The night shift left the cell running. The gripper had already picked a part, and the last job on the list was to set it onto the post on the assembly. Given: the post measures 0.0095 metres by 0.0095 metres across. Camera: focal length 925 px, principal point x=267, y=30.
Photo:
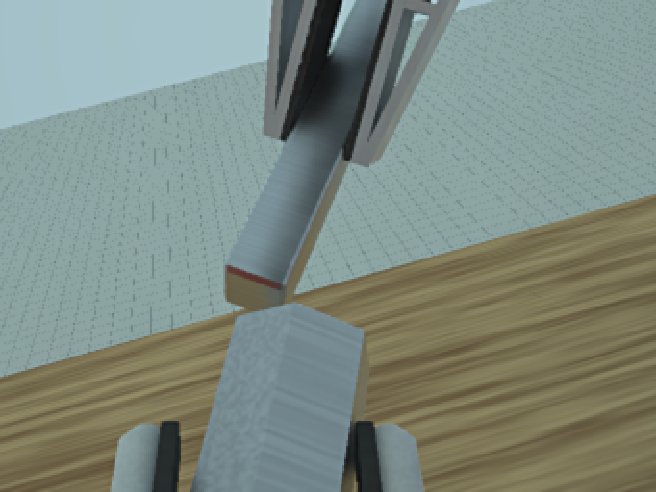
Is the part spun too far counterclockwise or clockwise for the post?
Clockwise
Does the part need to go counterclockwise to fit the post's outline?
Yes
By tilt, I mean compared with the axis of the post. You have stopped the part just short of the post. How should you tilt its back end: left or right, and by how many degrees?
Left, 9°
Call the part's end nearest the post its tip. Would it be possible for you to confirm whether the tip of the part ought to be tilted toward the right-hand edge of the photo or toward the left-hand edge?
It ought to be tilted toward the right-hand edge.
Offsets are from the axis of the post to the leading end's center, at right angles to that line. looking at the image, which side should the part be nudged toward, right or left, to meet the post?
left
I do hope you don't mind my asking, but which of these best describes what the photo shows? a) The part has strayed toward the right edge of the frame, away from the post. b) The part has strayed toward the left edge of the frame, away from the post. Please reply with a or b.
a
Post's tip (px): x=252, y=296
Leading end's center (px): x=304, y=341
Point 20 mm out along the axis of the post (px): x=193, y=423
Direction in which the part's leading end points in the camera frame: [0.21, -0.67, 0.72]
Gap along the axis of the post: 3.1 mm
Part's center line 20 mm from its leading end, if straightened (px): x=250, y=478
